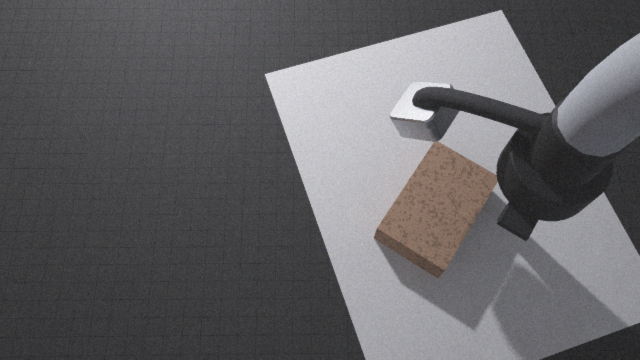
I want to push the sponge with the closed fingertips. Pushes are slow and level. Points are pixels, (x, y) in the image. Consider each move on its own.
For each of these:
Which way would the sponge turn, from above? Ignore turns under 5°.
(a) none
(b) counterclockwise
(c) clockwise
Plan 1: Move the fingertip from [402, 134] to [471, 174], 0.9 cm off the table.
c
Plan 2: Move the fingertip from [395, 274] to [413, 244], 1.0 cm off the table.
a
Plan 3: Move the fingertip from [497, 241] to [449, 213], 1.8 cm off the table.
a
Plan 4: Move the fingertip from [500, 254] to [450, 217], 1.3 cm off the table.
a
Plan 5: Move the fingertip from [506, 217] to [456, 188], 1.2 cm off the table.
b
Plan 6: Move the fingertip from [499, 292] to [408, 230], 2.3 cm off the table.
c
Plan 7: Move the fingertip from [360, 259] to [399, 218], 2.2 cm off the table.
c
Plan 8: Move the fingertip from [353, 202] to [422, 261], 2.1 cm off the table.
b
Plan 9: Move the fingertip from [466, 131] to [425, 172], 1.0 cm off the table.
b
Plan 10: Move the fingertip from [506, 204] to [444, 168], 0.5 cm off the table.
b
